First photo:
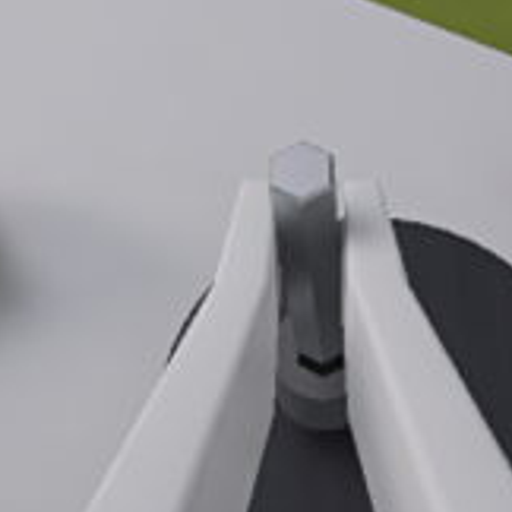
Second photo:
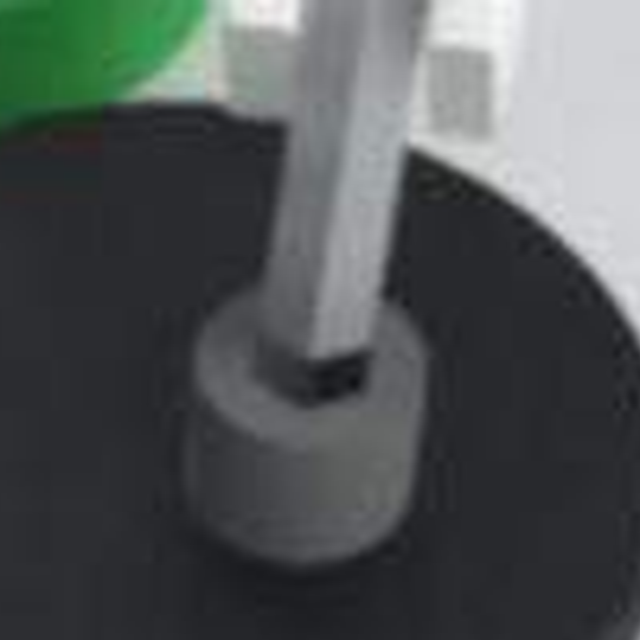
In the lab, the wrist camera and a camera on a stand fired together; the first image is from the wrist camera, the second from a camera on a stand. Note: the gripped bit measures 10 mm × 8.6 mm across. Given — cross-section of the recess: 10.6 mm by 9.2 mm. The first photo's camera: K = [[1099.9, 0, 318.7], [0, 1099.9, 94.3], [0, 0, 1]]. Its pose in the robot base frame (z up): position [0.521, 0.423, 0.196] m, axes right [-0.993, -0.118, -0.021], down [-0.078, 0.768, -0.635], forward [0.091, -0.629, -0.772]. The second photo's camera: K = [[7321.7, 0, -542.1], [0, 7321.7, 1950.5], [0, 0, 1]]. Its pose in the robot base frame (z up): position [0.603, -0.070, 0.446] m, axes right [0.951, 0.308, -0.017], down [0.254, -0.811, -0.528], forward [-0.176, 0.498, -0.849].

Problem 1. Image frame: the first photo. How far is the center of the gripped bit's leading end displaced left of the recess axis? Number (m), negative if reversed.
0.000

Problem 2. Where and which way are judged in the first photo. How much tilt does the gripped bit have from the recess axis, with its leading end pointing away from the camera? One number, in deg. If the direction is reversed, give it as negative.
2

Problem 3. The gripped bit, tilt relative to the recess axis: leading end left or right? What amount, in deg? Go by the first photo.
Right, 2 degrees

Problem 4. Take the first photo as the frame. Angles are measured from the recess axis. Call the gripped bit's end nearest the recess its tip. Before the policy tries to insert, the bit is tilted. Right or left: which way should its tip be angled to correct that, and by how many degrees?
Left, 2 degrees

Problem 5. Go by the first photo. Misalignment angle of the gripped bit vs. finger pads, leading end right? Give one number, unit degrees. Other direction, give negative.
4
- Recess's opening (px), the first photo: [323, 349]
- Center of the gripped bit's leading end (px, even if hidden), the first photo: [322, 337]
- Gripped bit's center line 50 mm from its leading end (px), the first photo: [301, 176]
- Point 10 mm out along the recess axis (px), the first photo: [322, 321]
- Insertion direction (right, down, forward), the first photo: [0.02, 0.64, 0.77]
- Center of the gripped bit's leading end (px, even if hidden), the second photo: [316, 320]
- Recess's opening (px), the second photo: [310, 362]
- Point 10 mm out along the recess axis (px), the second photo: [321, 270]
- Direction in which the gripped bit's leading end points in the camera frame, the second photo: [-0.03, 0.56, 0.83]
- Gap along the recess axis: 0.005 m
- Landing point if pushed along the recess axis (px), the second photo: [311, 362]
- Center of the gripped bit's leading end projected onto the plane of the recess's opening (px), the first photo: [323, 349]
